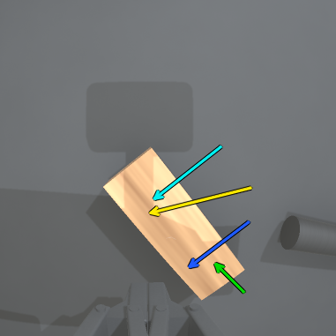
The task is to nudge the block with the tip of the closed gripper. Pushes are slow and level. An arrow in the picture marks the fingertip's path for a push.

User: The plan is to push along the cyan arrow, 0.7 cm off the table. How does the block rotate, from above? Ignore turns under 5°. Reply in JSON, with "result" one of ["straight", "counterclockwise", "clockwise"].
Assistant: {"result": "counterclockwise"}
